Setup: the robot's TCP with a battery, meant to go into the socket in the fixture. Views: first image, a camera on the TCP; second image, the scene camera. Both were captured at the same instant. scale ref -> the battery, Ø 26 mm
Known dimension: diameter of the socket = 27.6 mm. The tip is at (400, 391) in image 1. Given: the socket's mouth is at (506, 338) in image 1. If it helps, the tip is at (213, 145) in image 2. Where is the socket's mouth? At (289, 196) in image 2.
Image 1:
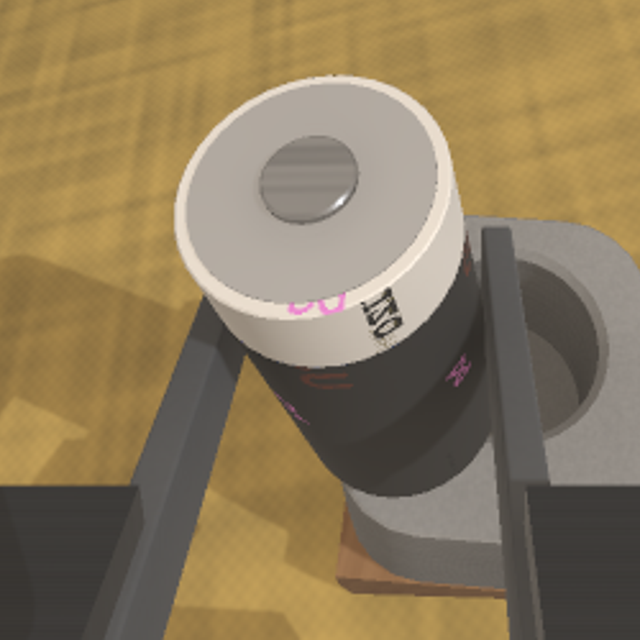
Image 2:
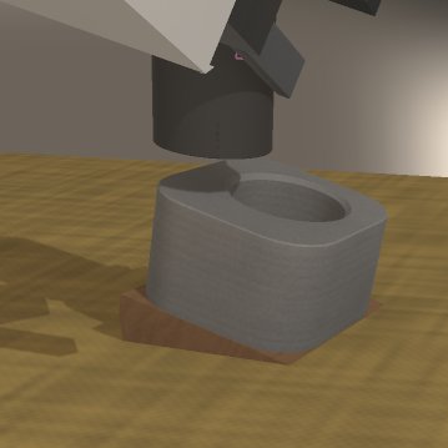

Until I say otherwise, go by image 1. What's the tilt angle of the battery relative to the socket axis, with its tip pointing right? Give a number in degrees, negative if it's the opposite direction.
8
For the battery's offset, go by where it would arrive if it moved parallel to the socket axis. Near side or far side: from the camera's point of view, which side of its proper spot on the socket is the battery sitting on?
Near side
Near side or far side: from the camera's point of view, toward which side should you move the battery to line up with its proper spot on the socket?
Far side
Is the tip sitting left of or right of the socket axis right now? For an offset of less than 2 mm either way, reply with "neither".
Left
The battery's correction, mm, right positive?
14 mm
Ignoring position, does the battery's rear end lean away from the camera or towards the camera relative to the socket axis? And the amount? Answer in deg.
0°
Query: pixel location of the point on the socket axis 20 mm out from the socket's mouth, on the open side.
(515, 276)
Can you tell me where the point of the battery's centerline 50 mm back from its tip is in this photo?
(310, 182)
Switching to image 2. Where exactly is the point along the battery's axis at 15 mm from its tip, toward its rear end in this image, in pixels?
(214, 80)
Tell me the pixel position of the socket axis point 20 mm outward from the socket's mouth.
(302, 118)
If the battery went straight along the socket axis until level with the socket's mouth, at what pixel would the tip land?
(208, 186)
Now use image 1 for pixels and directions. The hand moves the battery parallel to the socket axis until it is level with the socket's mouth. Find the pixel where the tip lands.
(402, 418)
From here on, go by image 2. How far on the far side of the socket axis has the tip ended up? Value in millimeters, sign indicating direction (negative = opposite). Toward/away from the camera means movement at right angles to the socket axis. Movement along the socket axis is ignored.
-4
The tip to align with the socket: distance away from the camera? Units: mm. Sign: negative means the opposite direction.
4
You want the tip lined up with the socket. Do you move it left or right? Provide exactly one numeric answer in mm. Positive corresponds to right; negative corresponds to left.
19
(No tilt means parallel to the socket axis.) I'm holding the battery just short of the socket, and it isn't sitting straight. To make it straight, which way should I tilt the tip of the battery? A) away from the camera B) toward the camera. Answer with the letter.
A
